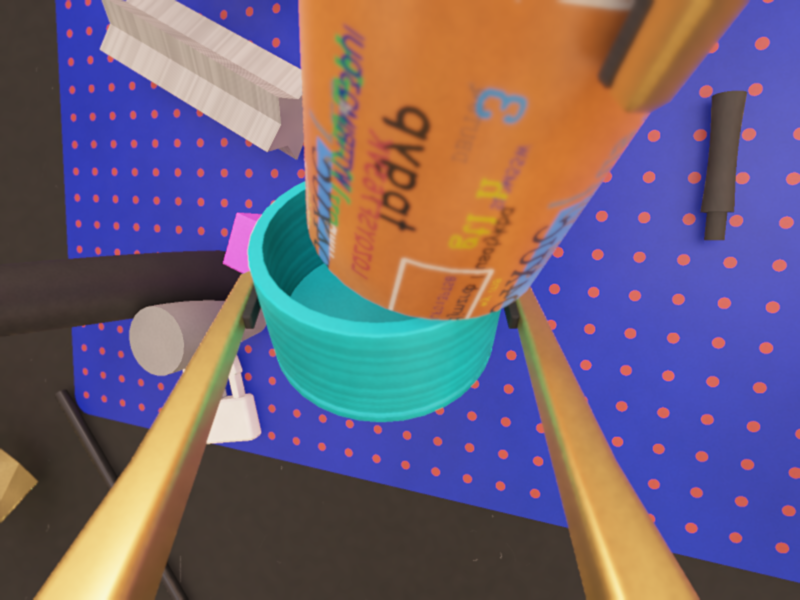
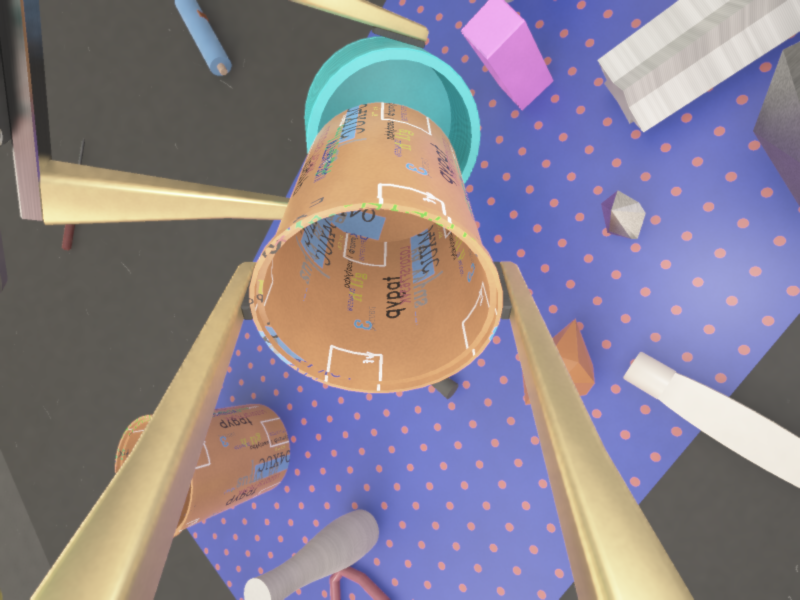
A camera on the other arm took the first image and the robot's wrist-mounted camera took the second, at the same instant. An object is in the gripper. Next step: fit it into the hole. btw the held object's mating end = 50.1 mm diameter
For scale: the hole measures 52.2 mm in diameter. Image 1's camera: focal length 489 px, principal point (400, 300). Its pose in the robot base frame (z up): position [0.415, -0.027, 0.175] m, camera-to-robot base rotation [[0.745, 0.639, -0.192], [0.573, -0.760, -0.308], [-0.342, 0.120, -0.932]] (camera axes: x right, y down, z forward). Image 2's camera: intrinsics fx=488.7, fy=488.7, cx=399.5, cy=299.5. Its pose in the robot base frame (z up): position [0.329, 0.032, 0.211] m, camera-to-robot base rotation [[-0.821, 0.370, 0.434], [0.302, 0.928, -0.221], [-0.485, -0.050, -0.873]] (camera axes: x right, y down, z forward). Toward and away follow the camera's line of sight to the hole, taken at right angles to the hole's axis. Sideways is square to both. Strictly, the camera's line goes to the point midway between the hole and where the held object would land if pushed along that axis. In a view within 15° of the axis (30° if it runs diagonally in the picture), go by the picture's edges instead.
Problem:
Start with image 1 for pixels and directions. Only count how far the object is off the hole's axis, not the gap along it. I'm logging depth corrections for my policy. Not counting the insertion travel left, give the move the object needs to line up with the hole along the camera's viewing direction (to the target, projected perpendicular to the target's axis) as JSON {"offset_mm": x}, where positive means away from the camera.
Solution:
{"offset_mm": 2.9}
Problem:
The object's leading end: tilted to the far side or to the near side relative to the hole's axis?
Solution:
far side
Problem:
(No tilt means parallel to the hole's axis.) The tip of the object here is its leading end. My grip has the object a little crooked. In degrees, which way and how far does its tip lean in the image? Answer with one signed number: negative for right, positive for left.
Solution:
9°
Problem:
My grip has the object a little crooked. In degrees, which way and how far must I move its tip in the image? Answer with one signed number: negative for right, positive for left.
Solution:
-9°
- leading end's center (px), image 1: (428, 219)
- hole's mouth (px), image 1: (380, 234)
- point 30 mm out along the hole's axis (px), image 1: (376, 102)
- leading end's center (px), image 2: (382, 179)
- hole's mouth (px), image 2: (396, 145)
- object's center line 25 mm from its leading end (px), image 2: (380, 219)
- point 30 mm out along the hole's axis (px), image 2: (414, 176)
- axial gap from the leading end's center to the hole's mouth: 6.4 mm
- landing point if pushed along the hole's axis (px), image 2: (379, 173)
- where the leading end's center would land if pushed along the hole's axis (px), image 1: (427, 243)
